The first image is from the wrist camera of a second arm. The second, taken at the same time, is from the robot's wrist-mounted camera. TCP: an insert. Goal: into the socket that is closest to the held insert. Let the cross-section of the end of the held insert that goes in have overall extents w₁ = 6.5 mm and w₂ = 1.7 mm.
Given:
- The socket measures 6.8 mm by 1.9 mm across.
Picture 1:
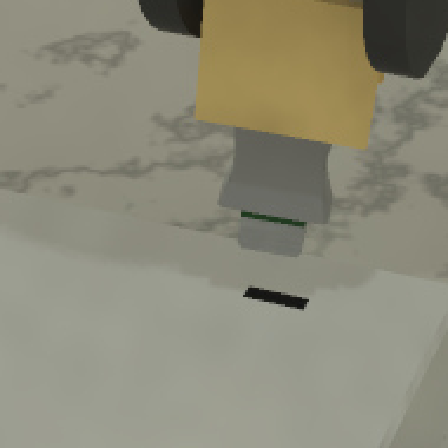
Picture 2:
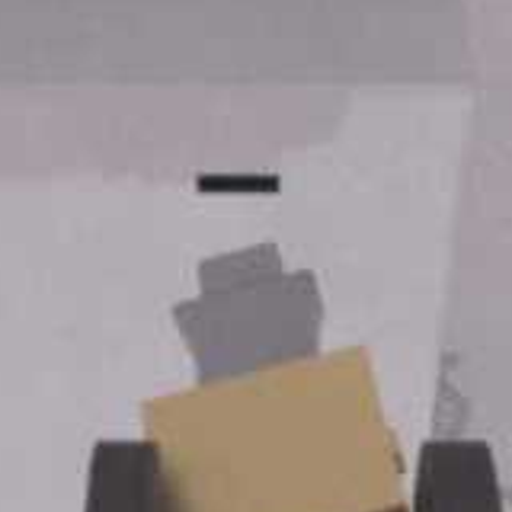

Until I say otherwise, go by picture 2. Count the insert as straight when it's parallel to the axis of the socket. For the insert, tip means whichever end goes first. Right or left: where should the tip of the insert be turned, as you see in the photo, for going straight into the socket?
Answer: right
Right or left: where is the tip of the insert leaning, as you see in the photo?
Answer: left
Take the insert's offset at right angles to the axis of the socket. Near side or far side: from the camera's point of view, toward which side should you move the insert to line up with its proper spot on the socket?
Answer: Near side
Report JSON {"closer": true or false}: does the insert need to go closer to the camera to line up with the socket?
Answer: {"closer": true}
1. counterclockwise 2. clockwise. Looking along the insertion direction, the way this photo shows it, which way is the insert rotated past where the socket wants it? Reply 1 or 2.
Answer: 1
